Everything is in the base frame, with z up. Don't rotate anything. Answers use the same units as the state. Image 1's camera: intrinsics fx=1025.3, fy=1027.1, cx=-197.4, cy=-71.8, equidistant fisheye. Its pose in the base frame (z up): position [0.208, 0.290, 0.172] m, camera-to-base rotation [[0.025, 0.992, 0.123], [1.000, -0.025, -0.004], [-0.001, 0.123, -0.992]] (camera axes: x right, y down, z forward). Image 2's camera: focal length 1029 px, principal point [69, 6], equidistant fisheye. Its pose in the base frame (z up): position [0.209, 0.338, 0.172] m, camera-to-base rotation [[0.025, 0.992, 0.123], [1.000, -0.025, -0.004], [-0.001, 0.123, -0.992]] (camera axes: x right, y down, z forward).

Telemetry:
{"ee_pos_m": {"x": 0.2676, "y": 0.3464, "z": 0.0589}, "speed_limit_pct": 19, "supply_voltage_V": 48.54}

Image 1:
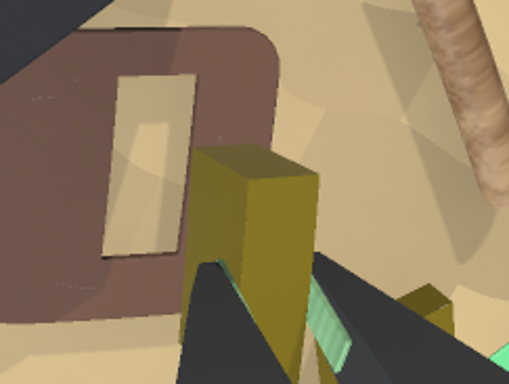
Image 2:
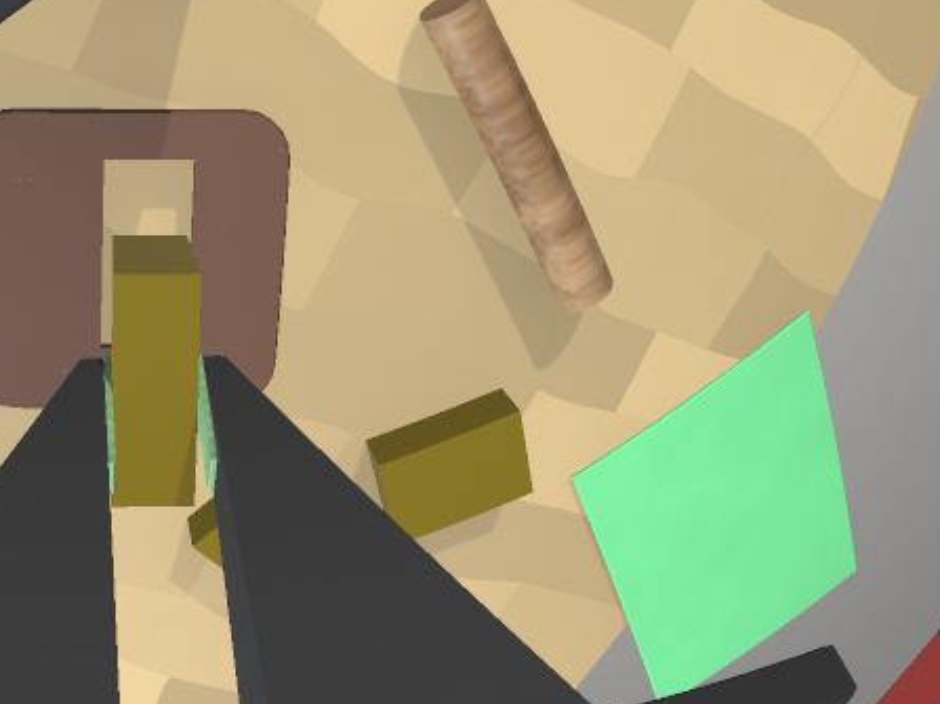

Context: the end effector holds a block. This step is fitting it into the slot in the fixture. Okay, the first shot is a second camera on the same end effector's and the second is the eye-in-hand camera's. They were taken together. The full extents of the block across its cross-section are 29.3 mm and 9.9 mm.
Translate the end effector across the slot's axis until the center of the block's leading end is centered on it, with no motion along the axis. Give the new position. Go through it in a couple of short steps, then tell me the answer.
Now at {"x": 0.2676, "y": 0.3464, "z": 0.0589}
Move by {"x": 0.0024, "y": 0.0025, "z": 0.0000}
x: 0.2676 + 0.0024 = 0.2700
y: 0.3464 + 0.0025 = 0.3489
z: 0.0589 + 0.0000 = 0.0589
Answer: {"x": 0.2700, "y": 0.3489, "z": 0.0589}
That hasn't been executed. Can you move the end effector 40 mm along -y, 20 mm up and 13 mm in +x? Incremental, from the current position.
{"x": 0.0130, "y": -0.0400, "z": 0.0200}
